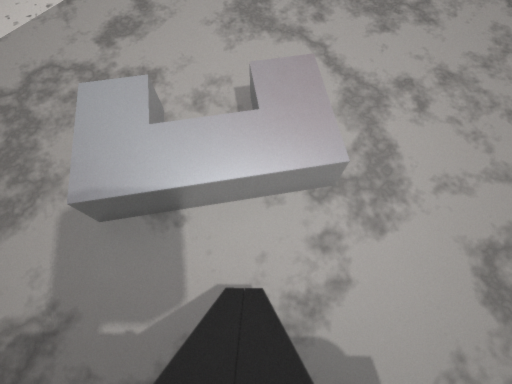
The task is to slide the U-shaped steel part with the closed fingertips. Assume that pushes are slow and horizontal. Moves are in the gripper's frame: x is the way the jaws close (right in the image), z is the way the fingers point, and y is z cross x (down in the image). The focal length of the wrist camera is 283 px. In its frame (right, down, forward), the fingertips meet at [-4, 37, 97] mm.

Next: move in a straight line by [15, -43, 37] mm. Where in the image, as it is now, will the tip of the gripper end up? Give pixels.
[283, 155]

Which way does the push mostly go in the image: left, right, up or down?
up

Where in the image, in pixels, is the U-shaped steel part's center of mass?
[210, 142]

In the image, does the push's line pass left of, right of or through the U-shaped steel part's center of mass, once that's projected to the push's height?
Right of it

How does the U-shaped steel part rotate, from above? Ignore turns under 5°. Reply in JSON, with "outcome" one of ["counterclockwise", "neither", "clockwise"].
{"outcome": "counterclockwise"}
